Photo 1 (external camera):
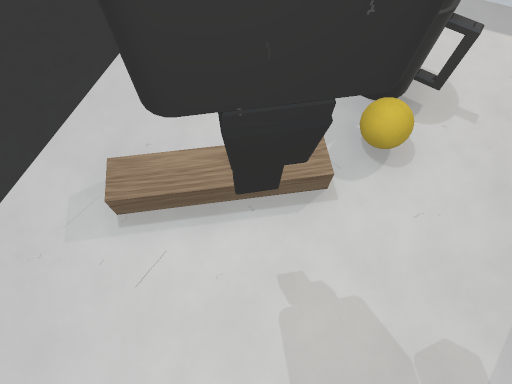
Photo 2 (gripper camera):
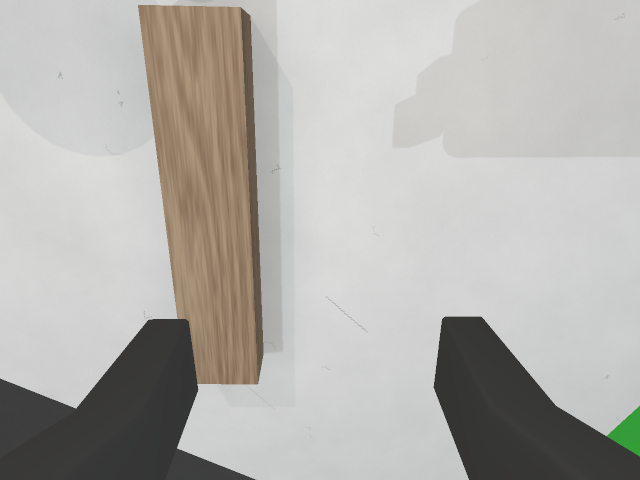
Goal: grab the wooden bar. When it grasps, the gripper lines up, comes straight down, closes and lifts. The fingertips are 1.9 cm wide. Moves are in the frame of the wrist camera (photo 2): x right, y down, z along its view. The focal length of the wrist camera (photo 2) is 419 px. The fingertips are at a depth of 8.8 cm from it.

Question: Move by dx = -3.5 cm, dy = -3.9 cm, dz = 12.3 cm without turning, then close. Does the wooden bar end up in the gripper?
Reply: No.
